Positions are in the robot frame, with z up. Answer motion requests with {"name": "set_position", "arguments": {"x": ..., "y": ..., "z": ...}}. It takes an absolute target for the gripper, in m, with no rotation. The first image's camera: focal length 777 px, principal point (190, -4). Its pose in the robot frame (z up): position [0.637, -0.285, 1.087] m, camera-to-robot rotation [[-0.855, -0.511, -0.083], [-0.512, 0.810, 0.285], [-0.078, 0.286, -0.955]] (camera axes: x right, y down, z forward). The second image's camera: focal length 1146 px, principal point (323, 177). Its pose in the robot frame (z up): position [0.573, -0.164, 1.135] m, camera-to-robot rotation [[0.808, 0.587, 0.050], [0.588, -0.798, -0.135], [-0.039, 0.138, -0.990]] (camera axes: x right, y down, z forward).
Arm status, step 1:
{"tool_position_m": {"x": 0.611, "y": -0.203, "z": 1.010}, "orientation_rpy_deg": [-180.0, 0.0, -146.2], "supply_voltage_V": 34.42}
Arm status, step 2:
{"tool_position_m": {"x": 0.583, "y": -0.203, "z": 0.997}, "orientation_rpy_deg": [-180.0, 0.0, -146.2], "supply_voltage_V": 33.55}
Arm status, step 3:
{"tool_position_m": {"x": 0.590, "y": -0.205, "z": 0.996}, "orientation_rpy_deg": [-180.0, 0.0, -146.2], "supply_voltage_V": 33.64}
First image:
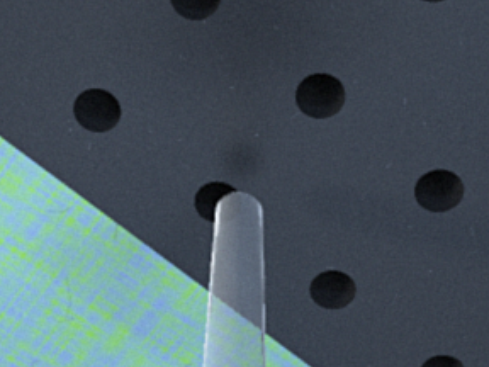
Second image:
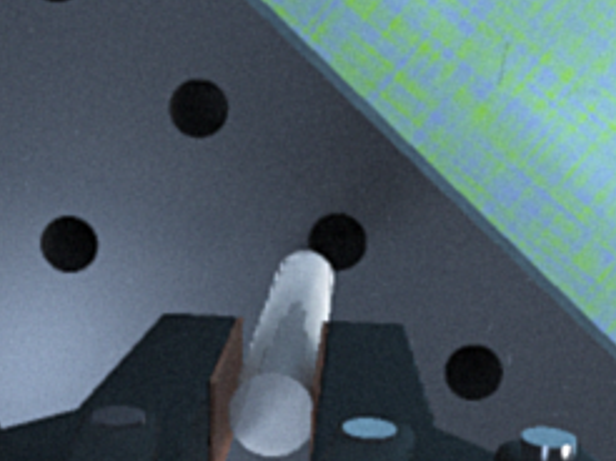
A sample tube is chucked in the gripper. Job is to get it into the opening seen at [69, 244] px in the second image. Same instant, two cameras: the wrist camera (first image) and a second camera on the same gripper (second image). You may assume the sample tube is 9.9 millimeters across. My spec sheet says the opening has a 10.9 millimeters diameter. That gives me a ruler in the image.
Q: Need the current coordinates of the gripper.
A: {"x": 0.590, "y": -0.205, "z": 0.996}
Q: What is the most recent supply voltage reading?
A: 33.64 V
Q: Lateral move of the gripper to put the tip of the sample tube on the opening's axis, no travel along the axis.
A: {"name": "set_position", "arguments": {"x": 0.552, "y": -0.228, "z": 0.996}}
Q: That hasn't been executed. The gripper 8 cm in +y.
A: {"name": "set_position", "arguments": {"x": 0.590, "y": -0.125, "z": 0.996}}
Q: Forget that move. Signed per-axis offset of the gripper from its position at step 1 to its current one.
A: {"x": -0.021, "y": -0.002, "z": -0.014}
